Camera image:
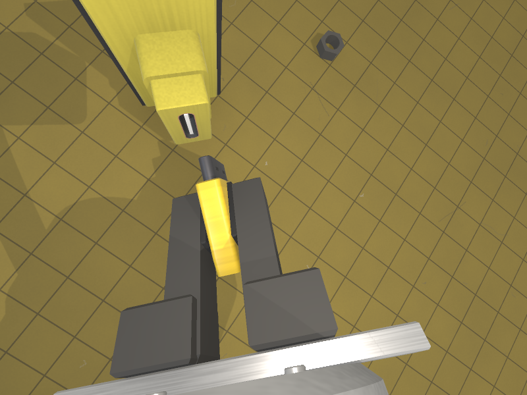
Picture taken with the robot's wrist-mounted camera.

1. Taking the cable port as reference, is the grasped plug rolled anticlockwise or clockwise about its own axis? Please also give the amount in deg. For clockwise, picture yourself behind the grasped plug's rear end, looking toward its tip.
14 deg anticlockwise

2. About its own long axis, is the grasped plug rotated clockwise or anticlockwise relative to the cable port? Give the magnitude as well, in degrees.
14 deg anticlockwise

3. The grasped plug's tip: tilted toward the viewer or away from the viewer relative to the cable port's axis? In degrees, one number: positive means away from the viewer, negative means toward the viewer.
-1
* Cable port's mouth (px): (189, 127)
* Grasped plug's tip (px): (212, 161)
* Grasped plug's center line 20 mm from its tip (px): (223, 208)
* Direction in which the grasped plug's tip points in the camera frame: [-0.23, -0.97, 0.02]
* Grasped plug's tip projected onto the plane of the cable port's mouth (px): (203, 125)
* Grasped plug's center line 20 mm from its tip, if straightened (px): (223, 208)
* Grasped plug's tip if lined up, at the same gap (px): (198, 164)
